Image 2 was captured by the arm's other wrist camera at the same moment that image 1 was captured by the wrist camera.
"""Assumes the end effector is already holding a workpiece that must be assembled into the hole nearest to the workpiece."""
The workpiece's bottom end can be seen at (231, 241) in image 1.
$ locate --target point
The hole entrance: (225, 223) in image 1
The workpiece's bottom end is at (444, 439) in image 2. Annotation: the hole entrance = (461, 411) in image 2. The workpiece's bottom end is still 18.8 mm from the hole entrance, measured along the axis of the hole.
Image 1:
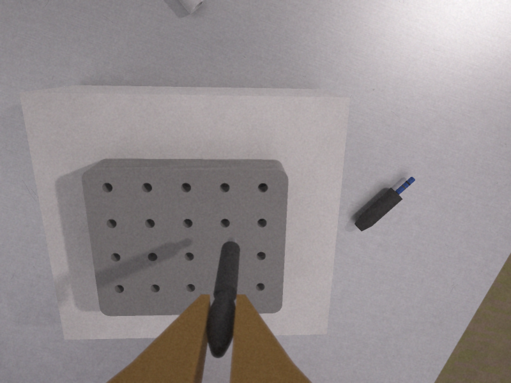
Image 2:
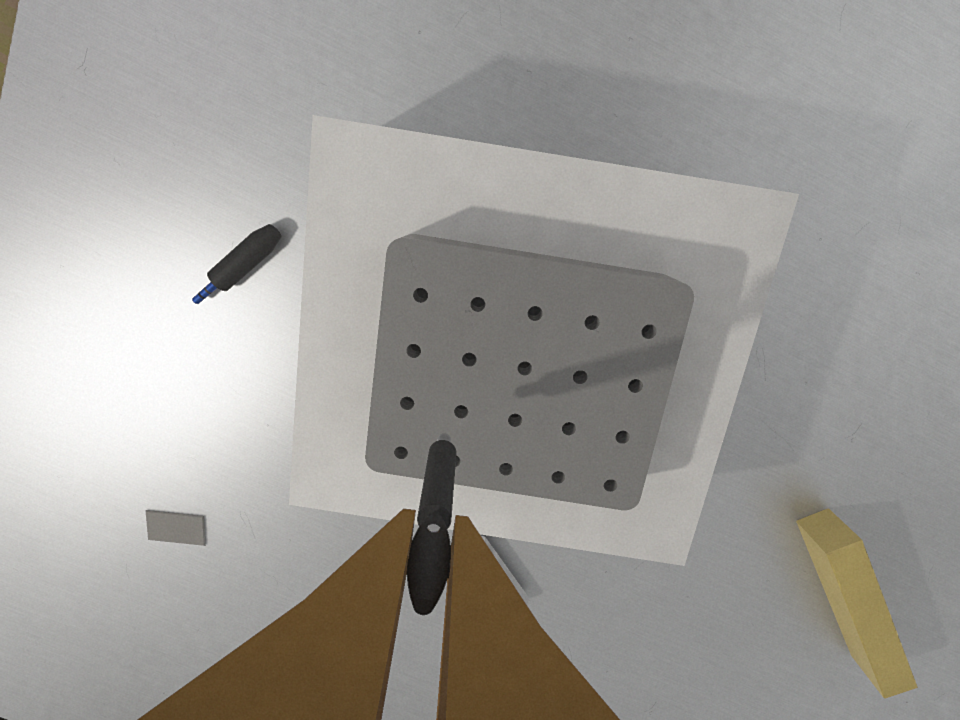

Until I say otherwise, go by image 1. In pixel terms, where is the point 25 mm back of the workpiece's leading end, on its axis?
(227, 275)

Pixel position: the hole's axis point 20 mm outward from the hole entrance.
(223, 244)

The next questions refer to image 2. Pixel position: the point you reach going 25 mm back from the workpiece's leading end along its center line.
(437, 490)

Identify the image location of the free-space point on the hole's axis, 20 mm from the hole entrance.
(455, 440)

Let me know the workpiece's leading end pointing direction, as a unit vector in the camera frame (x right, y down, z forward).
[-0.01, -0.31, 0.95]

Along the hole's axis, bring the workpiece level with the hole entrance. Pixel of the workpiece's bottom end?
(450, 412)

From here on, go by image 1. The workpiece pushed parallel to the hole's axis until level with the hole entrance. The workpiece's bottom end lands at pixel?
(232, 221)

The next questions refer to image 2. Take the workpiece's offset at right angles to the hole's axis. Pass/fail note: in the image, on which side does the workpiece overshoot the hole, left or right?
Left

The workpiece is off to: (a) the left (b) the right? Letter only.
a

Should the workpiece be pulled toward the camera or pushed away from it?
pulled

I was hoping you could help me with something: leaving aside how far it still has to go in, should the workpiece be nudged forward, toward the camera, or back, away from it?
forward

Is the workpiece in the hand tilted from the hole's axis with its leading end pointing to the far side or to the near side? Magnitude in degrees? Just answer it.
1 degree to the near side

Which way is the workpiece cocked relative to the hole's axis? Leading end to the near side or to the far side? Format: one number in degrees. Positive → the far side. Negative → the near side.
-1

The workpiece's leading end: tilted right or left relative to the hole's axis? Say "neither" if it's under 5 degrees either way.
neither
